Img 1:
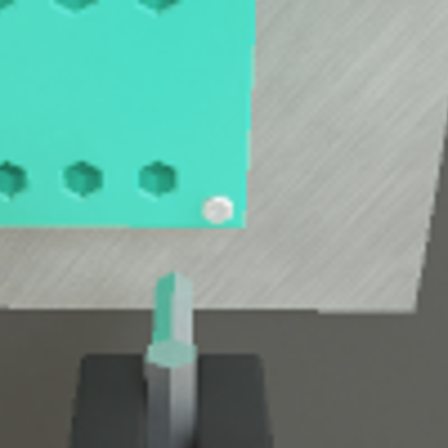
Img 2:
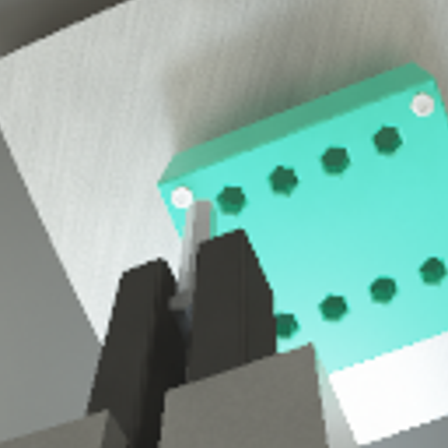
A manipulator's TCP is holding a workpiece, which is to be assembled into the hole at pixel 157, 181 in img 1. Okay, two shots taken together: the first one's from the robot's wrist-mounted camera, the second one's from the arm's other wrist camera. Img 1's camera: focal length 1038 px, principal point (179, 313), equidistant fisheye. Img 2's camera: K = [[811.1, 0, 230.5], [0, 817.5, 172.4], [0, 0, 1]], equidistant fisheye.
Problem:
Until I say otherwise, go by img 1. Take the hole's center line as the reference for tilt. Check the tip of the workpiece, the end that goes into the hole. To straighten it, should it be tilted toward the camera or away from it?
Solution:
Toward the camera
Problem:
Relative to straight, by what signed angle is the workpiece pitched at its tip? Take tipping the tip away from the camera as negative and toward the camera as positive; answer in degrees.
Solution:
-8°
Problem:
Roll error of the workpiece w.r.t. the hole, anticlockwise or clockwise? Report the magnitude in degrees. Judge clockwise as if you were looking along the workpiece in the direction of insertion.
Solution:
Can't tell exactly from this view: probably between 26 degrees clockwise and 5 degrees anticlockwise. A closer look or another angle would help.
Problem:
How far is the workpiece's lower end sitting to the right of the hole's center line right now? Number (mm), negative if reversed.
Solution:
3.3
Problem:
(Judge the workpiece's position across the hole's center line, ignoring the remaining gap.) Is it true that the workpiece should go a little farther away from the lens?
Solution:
No
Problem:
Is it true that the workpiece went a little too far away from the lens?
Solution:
Yes
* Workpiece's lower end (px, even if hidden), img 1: (173, 288)
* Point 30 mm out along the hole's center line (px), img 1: (154, 275)
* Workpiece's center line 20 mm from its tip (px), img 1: (172, 350)
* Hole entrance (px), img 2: (232, 200)
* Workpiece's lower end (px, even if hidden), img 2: (202, 211)
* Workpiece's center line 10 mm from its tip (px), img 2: (200, 229)
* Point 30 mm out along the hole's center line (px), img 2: (223, 236)
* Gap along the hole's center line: 25.5 mm
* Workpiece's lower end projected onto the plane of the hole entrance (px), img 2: (211, 183)
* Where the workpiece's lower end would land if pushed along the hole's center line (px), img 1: (174, 208)
